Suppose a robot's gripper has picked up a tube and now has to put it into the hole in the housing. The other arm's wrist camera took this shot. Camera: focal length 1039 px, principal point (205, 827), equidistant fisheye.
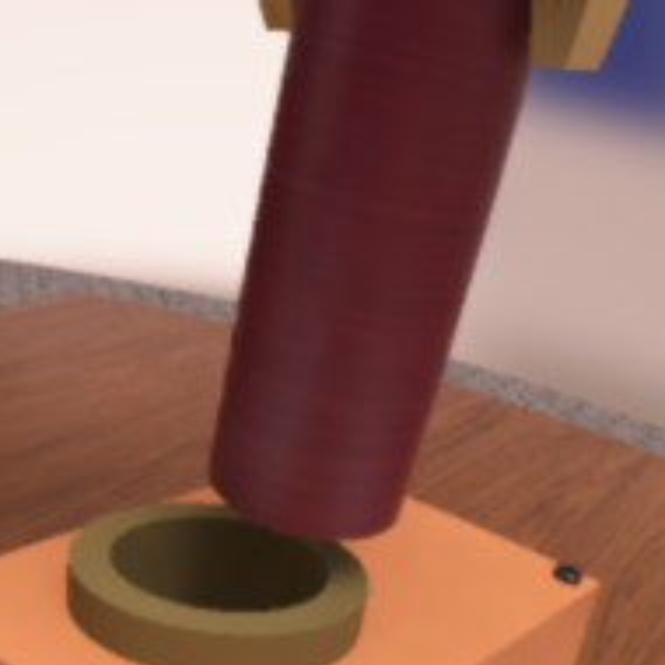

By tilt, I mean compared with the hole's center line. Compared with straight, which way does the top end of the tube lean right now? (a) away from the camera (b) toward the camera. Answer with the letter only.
b
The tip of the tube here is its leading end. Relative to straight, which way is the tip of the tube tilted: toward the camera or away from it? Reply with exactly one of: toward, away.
away
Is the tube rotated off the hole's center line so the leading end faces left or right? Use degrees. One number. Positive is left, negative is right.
4
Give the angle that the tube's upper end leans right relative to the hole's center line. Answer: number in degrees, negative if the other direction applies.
4
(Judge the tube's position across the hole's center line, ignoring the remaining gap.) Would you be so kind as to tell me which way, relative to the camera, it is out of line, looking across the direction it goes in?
Away from the camera
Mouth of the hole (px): (220, 560)
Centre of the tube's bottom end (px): (305, 486)
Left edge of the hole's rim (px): (111, 546)
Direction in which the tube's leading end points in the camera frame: [-0.15, 0.65, 0.74]
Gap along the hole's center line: 12 mm
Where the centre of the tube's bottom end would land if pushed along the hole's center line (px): (294, 552)
